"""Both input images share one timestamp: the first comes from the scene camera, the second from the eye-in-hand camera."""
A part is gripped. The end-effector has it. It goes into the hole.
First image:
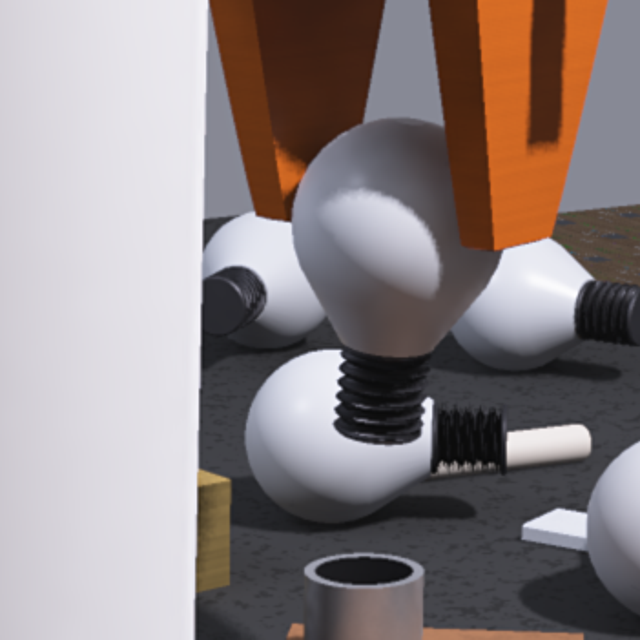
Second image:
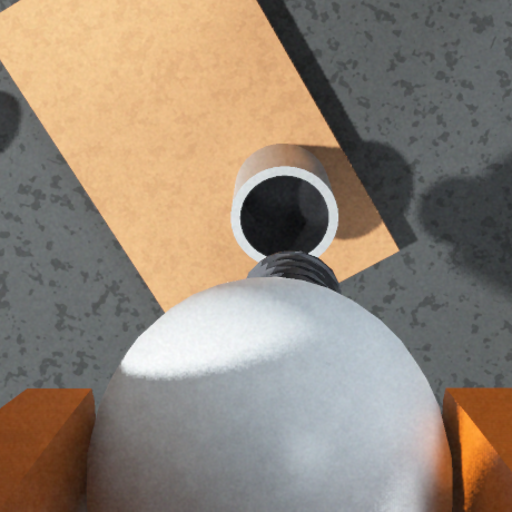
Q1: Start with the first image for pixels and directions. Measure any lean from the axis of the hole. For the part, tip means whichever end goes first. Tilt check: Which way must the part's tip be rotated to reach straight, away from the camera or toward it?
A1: The tip must be rotated 4° toward the camera.

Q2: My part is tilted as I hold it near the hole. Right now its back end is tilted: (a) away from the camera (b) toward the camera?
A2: b

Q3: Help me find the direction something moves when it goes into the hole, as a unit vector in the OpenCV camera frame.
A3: [-0.03, 0.99, 0.14]

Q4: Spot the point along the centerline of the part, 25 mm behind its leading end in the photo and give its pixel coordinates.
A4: [391, 301]

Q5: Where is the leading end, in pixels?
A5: [377, 431]

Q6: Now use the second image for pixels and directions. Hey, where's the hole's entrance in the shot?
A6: [284, 218]

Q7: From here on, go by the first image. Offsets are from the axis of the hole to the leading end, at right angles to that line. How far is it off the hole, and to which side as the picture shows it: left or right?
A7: 2.0 mm to the right

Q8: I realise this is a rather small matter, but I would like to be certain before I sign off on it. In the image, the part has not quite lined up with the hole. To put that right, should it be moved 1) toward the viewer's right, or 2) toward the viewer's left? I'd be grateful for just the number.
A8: 2

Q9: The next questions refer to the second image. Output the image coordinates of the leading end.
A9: [292, 295]

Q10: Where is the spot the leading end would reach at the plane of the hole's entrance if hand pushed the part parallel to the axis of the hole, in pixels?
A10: [287, 238]

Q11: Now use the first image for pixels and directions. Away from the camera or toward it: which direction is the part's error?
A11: Away from the camera.

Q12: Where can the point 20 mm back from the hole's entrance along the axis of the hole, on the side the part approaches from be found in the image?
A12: [365, 464]

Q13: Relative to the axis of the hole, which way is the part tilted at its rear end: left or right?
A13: Right

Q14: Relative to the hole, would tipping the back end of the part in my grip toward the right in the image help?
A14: No

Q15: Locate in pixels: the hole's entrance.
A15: [364, 570]

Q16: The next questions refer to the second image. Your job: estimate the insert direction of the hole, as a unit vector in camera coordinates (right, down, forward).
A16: [0.01, -0.19, 0.98]

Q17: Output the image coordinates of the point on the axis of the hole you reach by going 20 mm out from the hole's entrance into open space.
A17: [287, 258]

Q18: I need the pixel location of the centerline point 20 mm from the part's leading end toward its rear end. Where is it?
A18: [282, 361]

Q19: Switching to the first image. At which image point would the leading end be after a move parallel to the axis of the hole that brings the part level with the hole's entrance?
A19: [375, 564]
